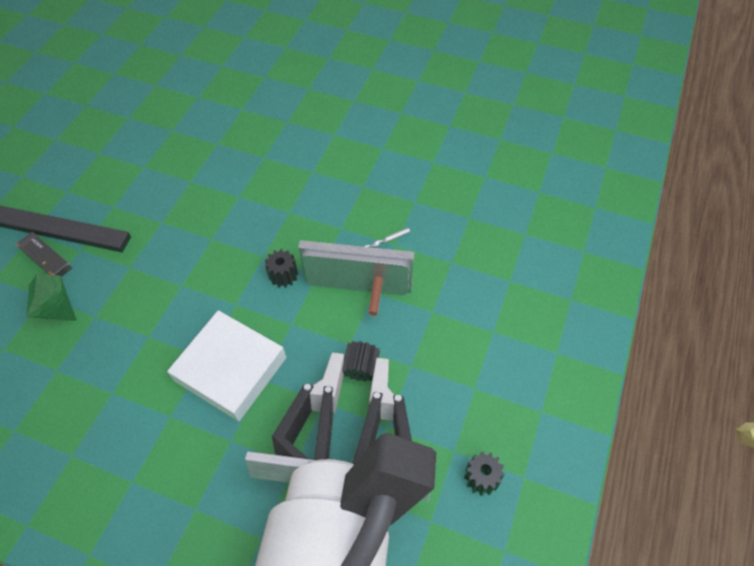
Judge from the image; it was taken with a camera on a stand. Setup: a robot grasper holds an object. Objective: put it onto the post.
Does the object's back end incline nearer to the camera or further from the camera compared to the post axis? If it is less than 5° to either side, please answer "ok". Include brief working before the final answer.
Leading end at (363, 347)
20 mm back along its center line: (358, 371)
If it were straight, that would be at (359, 371)
The difference has a component of 0.6 px further from the camera
At about 0.52 px/mm, that's 0.6 / 0.52 = 1.2 mm
Its back end leans asin(1.2 / 20) = 3° that way, so its leading end points nearer to the camera
=> ok
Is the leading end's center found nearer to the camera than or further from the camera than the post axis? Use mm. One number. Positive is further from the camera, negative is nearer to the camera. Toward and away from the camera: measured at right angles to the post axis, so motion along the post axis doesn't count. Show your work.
Leading end at (363, 347), post at (372, 313)
Gap along the axis ≈ 30.7 mm
Pushed straight on, it lands at (369, 313)
Its miss has a component of 0.2 px further from the camera
Scale that way ≈ 0.59 px/mm
Offset = 0.2 / 0.59 = 0.3 mm
=> 0.3
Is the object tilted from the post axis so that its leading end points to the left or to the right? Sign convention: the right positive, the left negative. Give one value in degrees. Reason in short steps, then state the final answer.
Leading end at (363, 347)
20 mm back along its center line: (358, 371)
If it were straight, that would be at (359, 371)
The difference has a component of 1.0 px to the left
At about 1.32 px/mm, that's 1.0 / 1.32 = 0.8 mm
Its back end leans asin(0.8 / 20) = 2° that way, so its leading end points to the right
=> 2
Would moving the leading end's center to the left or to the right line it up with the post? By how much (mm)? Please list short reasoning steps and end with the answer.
Leading end at (363, 347), post at (372, 313)
Gap along the axis ≈ 30.7 mm
Pushed straight on, it lands at (369, 313)
Its miss has a component of 3.8 px to the left
Scale that way ≈ 1.25 px/mm
Offset = 3.8 / 1.25 = 3.0 mm
=> right, 3.0 mm
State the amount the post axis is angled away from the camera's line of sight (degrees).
62°
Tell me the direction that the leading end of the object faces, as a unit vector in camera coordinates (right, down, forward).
[0.18, -0.87, 0.47]
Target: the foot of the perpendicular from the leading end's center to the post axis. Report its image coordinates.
(367, 348)
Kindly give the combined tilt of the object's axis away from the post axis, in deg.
4°
